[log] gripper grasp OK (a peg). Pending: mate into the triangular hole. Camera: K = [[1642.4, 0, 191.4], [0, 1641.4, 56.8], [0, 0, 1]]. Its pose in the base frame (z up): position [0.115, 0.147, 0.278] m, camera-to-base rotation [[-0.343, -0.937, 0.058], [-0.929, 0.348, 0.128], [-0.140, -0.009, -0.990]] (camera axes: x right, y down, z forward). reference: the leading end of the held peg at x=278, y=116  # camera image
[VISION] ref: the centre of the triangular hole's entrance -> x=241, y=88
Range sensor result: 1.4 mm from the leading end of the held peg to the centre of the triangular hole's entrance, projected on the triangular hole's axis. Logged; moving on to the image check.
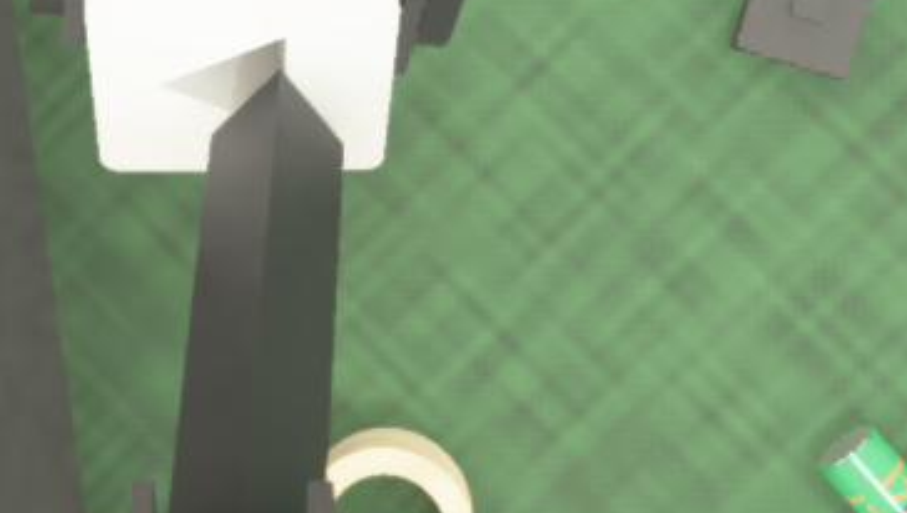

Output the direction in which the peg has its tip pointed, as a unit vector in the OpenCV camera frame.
[0.10, -0.78, 0.62]
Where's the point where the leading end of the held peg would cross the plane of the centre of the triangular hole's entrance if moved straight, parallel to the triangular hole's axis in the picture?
x=278, y=106
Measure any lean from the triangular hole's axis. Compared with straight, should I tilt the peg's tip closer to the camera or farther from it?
Farther from the camera.
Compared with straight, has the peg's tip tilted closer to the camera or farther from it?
Closer to the camera.
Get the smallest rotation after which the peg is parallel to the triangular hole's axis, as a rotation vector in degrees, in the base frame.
[4, 0, 4]
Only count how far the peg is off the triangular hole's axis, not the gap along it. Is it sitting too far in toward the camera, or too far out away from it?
Too far out away from it
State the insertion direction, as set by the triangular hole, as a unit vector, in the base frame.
[0.75, -0.19, -0.64]
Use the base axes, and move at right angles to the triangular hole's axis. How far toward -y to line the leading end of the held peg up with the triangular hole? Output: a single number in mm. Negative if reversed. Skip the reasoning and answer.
-3
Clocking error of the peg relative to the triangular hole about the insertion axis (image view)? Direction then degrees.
CCW 30 deg
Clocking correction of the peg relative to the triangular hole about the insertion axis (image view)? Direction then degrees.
CW 30 deg
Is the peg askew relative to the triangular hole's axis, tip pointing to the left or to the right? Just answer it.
Right
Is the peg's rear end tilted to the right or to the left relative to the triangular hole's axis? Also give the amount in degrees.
Left, 5 deg
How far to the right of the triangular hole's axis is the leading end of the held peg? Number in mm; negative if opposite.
+4
